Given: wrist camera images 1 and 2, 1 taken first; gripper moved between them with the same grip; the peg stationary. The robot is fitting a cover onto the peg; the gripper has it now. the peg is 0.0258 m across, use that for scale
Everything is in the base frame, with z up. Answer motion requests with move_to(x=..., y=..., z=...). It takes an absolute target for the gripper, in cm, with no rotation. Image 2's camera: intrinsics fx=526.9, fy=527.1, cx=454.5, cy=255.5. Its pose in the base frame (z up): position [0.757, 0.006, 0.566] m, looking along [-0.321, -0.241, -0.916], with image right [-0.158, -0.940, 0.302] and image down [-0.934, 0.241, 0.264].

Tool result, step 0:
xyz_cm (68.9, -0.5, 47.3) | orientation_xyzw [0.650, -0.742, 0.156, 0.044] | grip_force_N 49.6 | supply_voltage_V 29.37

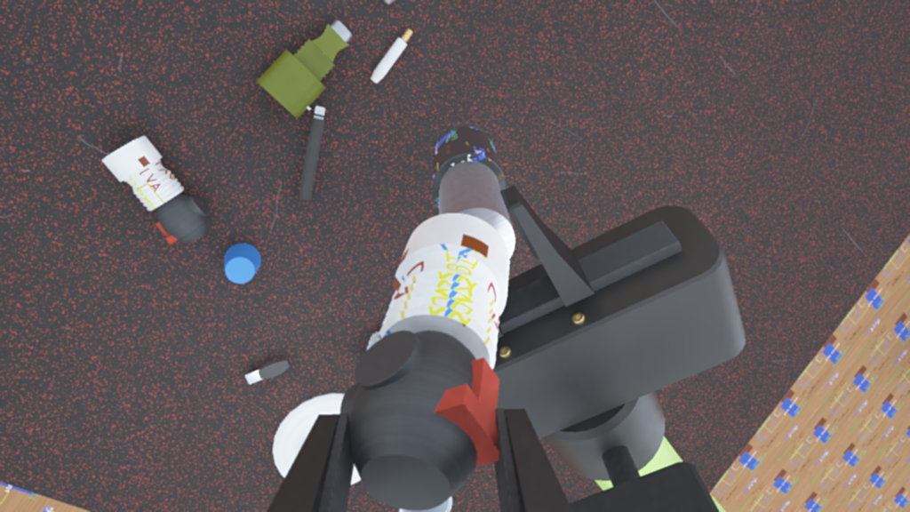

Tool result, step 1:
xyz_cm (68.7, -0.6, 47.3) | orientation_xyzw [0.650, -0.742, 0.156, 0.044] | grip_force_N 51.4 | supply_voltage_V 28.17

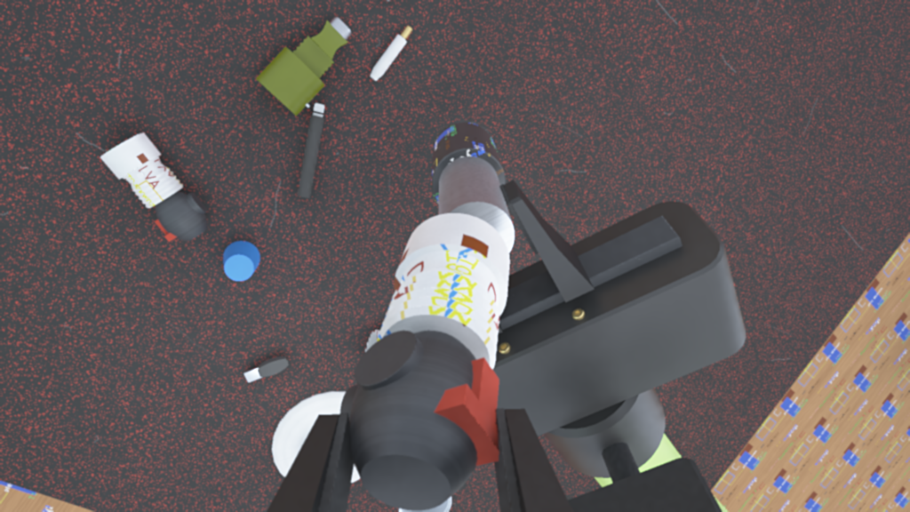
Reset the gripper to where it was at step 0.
move_to(x=68.9, y=-0.5, z=47.3)
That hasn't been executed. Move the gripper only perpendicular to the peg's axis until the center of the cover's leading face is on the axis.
move_to(x=68.6, y=-1.3, z=47.5)
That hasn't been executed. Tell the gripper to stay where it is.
move_to(x=68.7, y=-0.6, z=47.3)
